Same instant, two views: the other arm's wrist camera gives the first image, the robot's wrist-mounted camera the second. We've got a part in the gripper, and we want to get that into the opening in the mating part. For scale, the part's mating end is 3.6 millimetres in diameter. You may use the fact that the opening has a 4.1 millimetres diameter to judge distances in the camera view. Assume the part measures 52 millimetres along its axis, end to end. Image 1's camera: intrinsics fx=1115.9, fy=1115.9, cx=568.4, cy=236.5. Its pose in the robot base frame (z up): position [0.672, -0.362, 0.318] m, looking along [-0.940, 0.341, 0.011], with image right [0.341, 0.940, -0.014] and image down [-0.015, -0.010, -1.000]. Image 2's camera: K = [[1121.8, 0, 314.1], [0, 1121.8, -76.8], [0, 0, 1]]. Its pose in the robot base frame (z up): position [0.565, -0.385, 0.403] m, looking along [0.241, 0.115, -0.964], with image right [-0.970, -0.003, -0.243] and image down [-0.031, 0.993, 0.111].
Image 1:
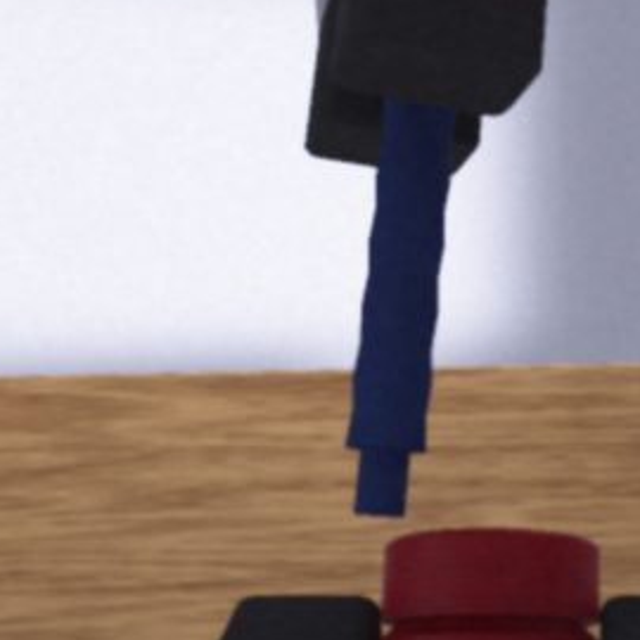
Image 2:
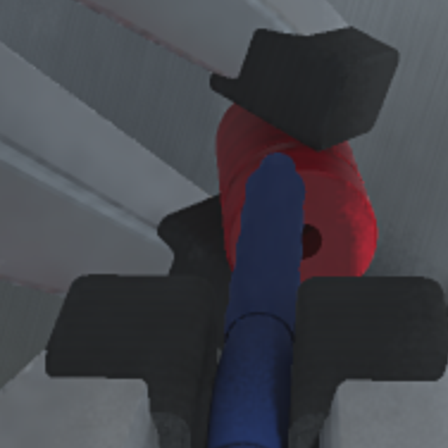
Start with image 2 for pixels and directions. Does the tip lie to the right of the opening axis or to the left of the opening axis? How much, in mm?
1 mm left
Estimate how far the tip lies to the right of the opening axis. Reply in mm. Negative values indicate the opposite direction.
-1
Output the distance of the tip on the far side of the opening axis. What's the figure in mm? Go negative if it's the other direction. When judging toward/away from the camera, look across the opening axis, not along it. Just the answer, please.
-9
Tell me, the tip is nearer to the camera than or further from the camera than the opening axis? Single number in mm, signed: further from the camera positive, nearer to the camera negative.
-9
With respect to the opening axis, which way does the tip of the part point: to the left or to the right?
Right
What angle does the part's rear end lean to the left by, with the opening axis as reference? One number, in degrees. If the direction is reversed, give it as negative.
8
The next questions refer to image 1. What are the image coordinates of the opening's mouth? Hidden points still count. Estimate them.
(492, 544)
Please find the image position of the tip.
(378, 516)
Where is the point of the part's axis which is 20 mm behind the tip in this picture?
(407, 238)
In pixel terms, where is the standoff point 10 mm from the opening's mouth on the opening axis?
(496, 410)
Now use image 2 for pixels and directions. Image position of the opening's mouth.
(302, 241)
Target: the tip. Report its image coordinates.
(277, 168)
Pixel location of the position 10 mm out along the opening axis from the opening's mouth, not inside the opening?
(315, 298)
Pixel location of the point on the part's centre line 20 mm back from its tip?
(265, 286)
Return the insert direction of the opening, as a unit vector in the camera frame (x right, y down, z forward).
[-0.13, -0.26, 0.96]
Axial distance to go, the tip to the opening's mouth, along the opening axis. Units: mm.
1 mm
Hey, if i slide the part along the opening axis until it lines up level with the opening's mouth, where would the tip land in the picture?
(276, 163)
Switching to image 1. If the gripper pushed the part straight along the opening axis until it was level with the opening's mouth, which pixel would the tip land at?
(377, 532)
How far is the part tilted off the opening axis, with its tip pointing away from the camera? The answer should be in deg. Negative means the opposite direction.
8
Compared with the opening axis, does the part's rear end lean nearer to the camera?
Yes
